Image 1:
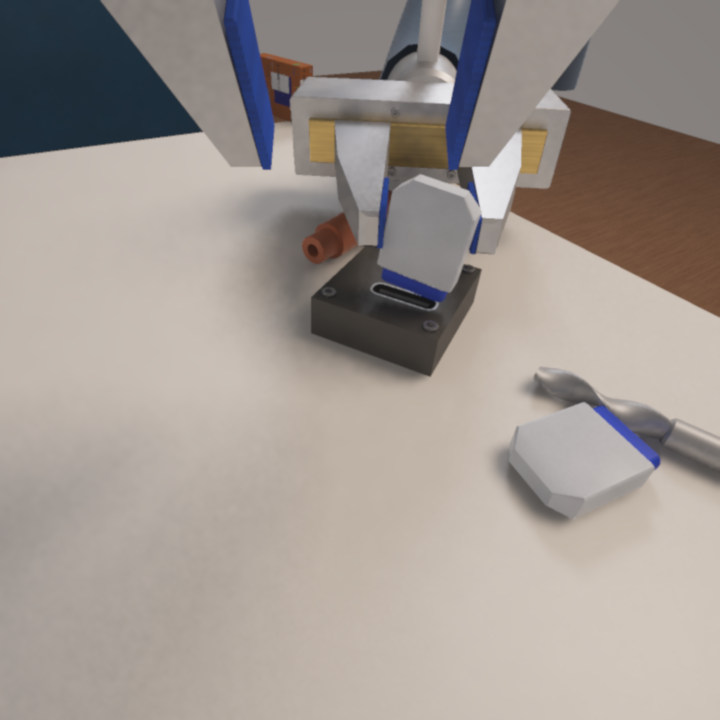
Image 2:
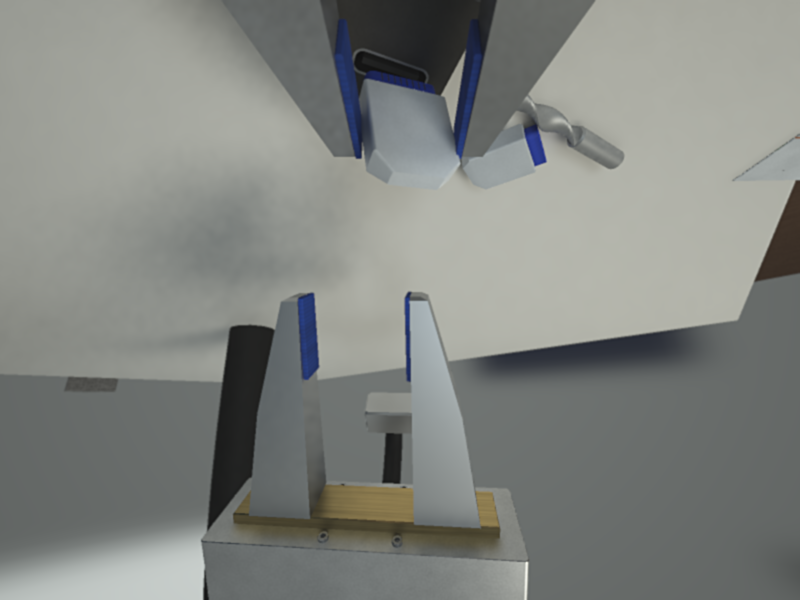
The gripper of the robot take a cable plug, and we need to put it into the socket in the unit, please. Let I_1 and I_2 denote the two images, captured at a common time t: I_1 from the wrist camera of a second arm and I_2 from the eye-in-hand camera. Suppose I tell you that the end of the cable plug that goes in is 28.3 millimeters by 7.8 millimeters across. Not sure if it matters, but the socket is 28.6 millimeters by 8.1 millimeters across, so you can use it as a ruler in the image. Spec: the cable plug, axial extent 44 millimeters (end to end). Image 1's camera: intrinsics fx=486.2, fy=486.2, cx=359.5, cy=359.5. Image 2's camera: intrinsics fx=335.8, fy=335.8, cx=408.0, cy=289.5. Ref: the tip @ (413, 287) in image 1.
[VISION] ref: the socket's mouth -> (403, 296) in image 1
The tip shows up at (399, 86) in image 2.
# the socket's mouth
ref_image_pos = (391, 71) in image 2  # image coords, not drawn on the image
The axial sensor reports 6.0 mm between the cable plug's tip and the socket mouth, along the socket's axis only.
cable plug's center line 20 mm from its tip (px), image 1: (424, 244)
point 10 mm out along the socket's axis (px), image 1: (406, 276)
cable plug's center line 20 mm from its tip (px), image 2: (406, 126)
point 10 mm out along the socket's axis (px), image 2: (391, 90)
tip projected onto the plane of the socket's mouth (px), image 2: (399, 75)
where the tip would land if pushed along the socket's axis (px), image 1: (411, 299)

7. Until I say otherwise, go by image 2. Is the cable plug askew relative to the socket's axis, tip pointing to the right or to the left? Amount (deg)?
6 degrees left

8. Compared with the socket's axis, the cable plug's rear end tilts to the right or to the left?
right

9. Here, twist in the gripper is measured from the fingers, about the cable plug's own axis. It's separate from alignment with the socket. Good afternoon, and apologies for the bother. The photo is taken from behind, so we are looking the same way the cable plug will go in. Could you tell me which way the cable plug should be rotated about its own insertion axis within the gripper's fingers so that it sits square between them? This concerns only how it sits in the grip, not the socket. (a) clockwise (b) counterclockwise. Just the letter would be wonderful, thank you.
b

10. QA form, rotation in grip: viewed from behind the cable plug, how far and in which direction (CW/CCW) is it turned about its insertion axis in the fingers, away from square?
21° CW

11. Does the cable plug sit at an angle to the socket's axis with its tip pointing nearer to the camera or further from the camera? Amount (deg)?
1 degree nearer

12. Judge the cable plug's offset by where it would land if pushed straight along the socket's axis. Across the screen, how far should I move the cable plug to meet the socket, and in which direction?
3 mm to the left

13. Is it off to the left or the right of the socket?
right

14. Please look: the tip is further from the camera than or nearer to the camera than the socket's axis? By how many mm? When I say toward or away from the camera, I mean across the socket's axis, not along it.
2 mm further

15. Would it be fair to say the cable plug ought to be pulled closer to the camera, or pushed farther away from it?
pulled
